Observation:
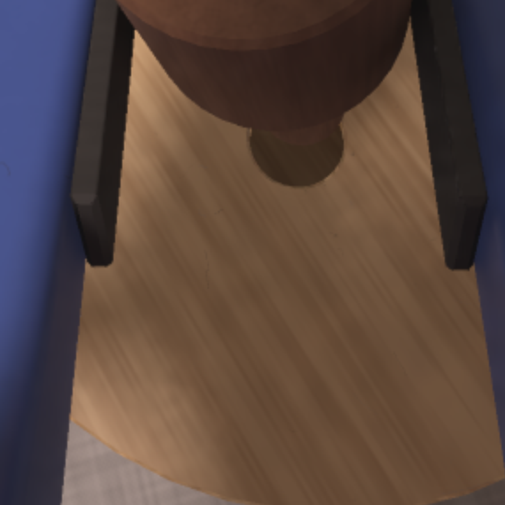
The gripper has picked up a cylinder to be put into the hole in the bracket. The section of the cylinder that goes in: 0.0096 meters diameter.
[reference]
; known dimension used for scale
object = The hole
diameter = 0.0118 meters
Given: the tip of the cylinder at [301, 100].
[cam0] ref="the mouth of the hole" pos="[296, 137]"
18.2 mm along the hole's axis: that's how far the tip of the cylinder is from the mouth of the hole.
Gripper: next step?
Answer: Tilt the cylinder's rear end 4 deg right, pivoting on its bottom. Then guide it straight in.

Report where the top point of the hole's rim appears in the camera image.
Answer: [294, 90]

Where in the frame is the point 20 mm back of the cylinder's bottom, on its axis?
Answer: [289, 53]

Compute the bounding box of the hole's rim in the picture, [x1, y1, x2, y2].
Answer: [249, 90, 344, 186]

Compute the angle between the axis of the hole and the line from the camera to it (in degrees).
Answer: 11

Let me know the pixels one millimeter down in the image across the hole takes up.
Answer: 8.2

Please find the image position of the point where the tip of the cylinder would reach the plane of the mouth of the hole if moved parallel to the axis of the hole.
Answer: [299, 132]
